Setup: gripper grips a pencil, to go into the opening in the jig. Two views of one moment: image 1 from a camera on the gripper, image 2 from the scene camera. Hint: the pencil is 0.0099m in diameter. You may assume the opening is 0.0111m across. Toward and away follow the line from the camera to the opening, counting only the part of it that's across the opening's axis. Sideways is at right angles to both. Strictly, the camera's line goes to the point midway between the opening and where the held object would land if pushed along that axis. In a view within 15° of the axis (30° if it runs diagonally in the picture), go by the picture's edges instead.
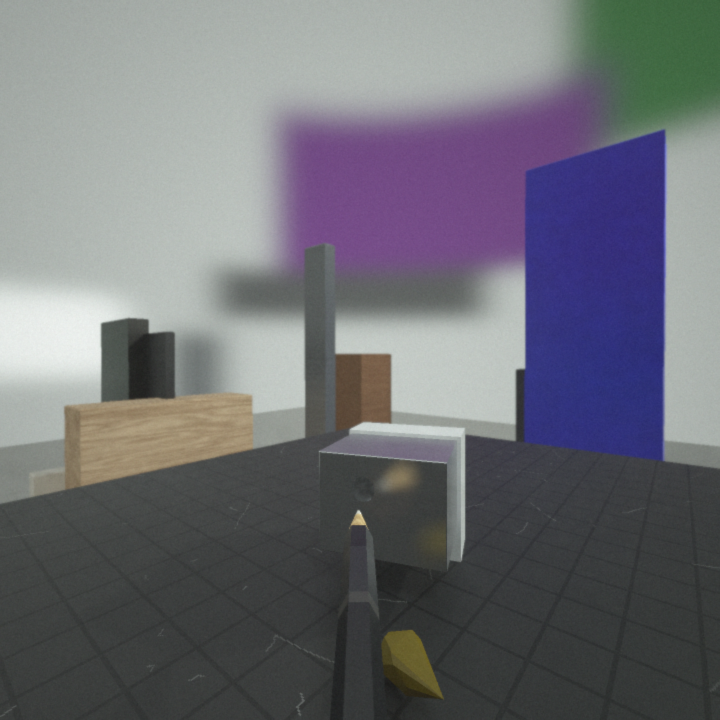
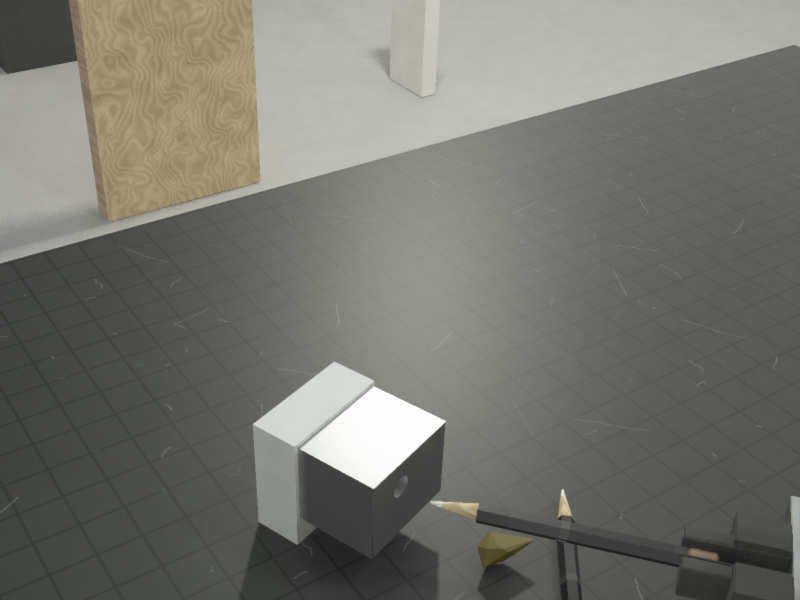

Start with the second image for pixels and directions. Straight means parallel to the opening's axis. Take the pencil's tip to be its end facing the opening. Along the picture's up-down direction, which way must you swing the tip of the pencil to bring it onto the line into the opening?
Upward
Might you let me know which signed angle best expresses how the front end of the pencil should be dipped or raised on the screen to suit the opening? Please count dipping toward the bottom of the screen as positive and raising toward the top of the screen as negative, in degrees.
-15°
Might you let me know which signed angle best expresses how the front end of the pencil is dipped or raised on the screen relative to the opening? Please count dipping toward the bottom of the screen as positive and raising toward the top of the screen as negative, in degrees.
+15°
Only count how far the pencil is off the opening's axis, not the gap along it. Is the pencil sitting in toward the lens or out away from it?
out
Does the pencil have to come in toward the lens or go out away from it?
in
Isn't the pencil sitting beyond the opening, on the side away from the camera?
Yes
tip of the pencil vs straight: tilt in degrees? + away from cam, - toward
-13°
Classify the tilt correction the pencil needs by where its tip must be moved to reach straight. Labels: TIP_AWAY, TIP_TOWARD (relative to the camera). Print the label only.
TIP_AWAY
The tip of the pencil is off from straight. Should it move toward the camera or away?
away
